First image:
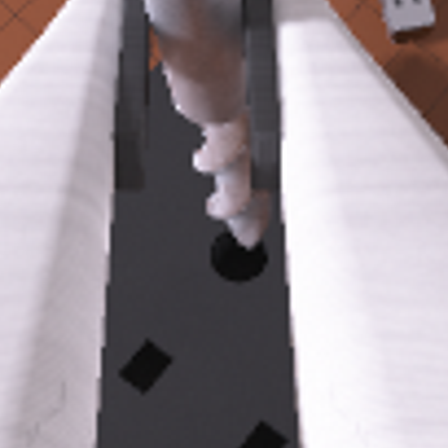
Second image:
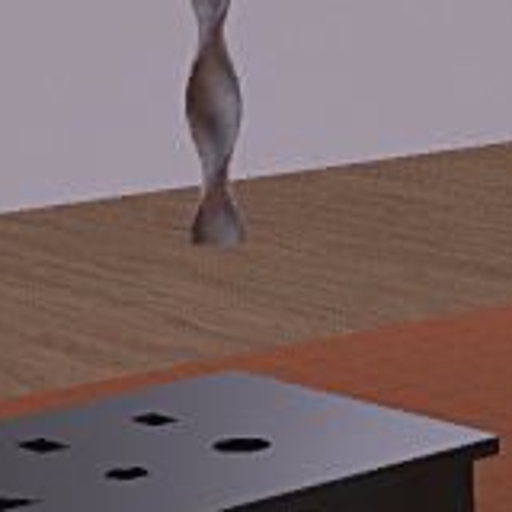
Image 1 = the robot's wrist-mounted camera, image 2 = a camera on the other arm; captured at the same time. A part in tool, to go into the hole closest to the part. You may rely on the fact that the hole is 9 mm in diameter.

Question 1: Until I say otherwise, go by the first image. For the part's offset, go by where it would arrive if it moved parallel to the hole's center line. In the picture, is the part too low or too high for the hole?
It's too low in the picture.

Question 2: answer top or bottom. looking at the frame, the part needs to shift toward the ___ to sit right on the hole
top

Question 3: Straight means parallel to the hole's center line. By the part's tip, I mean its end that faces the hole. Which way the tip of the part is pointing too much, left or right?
It points too much to the right.

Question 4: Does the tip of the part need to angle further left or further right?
Further left

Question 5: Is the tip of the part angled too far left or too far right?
Too far right
